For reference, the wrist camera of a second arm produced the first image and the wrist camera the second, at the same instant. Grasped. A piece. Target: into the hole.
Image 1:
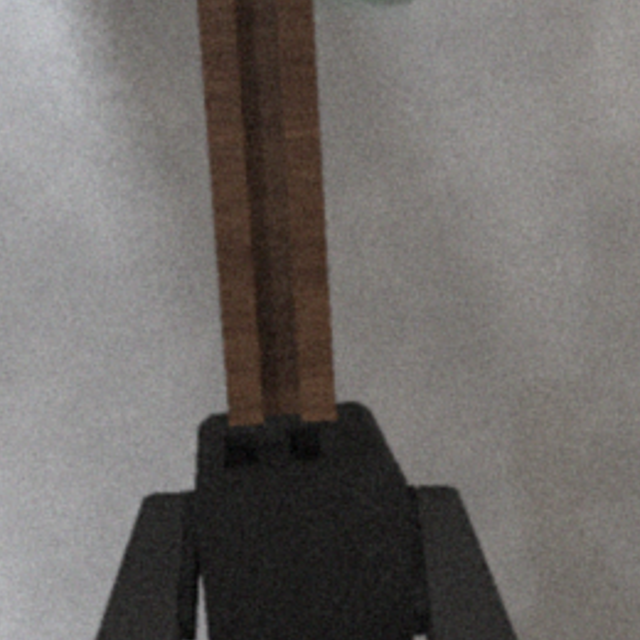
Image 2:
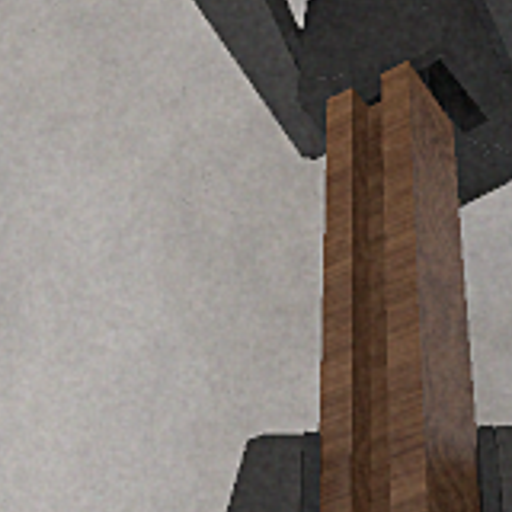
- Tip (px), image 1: (283, 409)
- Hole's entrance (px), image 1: (273, 446)
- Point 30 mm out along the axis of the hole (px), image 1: (255, 217)
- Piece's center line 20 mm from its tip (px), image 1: (273, 246)
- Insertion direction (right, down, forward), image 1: [0.07, 0.97, 0.23]
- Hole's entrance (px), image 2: (427, 111)
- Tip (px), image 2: (390, 112)
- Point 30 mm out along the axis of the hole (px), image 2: (431, 250)
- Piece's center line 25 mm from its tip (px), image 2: (394, 238)
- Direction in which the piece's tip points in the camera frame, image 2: [-0.01, -0.71, 0.71]
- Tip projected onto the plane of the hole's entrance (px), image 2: (390, 82)
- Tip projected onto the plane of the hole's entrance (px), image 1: (288, 464)
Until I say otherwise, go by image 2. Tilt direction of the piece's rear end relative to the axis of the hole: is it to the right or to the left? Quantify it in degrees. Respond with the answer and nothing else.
1.1 degrees right
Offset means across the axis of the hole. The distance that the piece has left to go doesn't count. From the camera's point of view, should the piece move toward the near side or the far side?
Toward the far side.
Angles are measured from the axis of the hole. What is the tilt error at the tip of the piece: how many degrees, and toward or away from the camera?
2.9° toward the camera
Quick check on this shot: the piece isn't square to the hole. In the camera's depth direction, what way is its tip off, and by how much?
Toward the camera, 2.9°
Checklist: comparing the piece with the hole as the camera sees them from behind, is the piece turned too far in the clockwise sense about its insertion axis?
Yes
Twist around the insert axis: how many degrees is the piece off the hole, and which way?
4.7°, clockwise
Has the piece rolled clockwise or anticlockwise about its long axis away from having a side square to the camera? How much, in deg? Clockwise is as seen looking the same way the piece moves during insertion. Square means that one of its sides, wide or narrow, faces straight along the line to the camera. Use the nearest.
29.0 degrees anticlockwise
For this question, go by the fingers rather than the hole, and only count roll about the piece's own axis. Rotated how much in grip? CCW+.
+28.7°
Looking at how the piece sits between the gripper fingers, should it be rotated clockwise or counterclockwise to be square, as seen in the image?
Clockwise
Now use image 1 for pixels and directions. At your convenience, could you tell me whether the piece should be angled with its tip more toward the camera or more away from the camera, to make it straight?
Away
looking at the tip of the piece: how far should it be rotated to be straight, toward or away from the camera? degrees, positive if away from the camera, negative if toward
+3.1°
